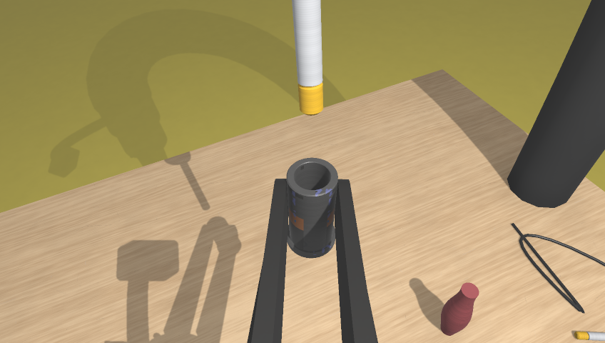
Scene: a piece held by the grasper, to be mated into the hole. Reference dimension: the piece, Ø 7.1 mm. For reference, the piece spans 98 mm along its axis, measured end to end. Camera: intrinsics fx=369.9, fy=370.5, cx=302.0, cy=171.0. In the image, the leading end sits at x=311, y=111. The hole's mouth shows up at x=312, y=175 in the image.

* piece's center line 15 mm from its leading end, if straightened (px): x=312, y=67
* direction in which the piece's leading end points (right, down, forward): [0.06, 0.78, 0.63]
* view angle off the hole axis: 41°
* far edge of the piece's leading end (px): x=311, y=107
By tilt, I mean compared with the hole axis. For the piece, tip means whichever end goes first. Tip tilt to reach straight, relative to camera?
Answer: 9° away from the camera.
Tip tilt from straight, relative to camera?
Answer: 9° toward the camera.
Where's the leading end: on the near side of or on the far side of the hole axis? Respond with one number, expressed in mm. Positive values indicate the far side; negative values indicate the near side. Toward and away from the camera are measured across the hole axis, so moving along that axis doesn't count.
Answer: 0
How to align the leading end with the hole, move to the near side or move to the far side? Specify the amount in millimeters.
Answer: 0 mm
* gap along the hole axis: 29 mm
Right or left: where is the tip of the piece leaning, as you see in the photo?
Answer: right
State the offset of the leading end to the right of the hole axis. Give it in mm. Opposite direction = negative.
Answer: -1
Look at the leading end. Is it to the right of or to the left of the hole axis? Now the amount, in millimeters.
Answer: left, 1 mm
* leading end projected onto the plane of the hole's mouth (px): x=310, y=174
